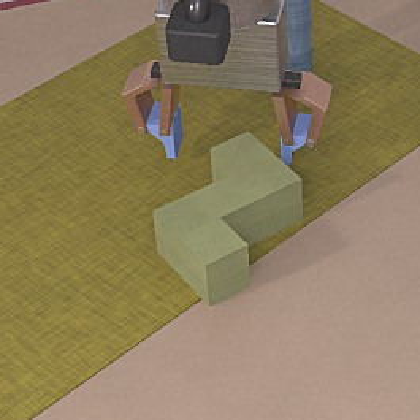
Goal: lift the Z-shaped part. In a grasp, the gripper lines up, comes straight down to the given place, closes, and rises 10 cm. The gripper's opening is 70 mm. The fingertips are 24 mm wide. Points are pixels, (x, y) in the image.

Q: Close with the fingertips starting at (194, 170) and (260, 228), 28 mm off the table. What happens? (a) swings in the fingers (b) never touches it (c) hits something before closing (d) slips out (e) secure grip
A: e
